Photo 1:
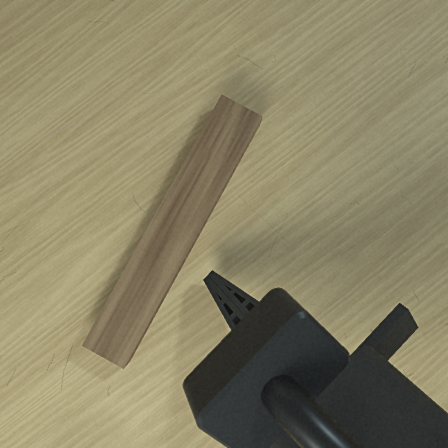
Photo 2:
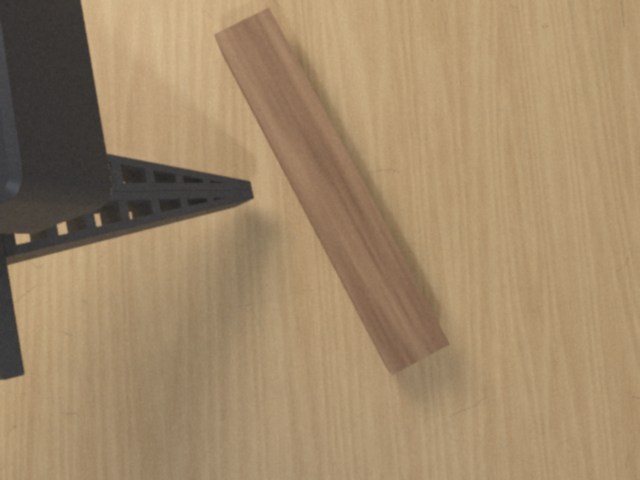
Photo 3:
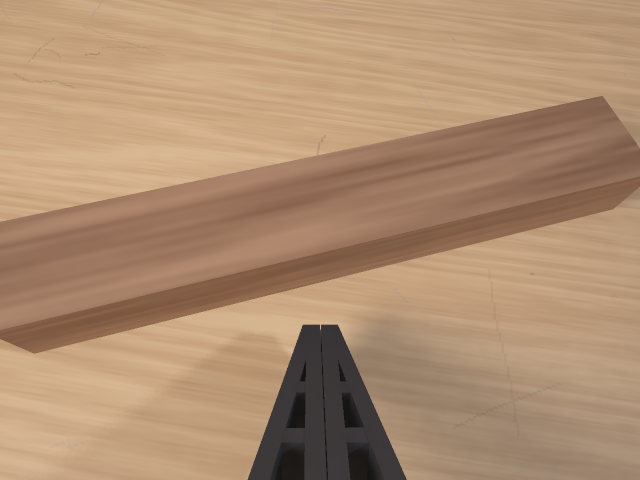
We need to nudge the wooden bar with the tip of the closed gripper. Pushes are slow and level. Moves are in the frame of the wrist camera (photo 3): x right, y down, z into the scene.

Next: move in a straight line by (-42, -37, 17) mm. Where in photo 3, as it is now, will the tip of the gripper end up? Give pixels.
(174, 210)

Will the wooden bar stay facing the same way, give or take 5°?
No.

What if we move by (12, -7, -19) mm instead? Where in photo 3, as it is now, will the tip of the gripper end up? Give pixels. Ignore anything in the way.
(378, 340)

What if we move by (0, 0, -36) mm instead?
(319, 406)
